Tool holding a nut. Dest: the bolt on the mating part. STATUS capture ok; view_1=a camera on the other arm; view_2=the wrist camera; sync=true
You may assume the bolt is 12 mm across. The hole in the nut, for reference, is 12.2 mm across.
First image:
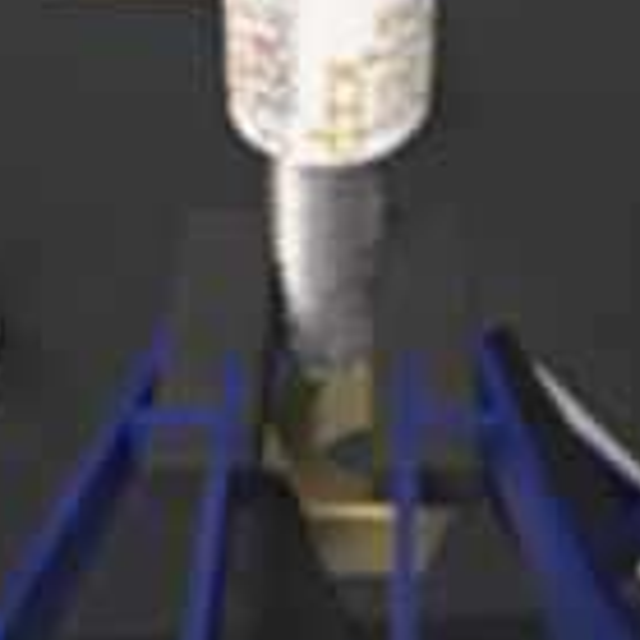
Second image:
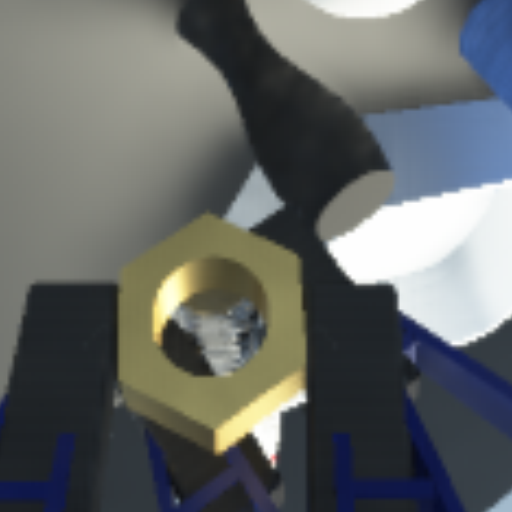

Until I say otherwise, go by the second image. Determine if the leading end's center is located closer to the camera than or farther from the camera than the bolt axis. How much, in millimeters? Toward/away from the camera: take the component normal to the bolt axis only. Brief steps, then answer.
The second image: leading end at (213, 345), bolt at (210, 265)
The first image: leading end at (369, 418), bolt at (328, 332)
Let g be the gap along the axis, d the offset away from the second image's camera, and s the offset to the right in the second image
s ≈ -0.3 mm
In the second image it looks -8.3 mm out along the axis: 0.34 g + 0.94 d = -8.3
In the first image it looks 8.2 mm out along the axis: 0.62 g - 0.71 d + 0.33 s = 8.2
Solving: g = 2.3 mm, d = -9.7 mm
=> 9.7 mm closer

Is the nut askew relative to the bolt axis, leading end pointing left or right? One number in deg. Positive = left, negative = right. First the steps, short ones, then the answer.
Leading end at (213, 345)
10 mm back along its center line: (211, 315)
If it were straight, that would be at (211, 315)
The difference has a component of 0.0 px right
At about 9.6 px/mm, that's 0.0 / 9.6 = 0.0 mm
Its rear end leans asin(0.0 / 10) = 0° that way
=> 0

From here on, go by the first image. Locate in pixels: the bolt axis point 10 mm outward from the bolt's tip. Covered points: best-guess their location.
(327, 393)

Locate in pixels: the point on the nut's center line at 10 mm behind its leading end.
(368, 479)

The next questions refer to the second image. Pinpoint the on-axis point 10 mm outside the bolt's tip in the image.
(208, 233)

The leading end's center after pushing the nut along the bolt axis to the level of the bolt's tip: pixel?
(214, 351)

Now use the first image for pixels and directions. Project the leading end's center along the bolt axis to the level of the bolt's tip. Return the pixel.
(370, 403)
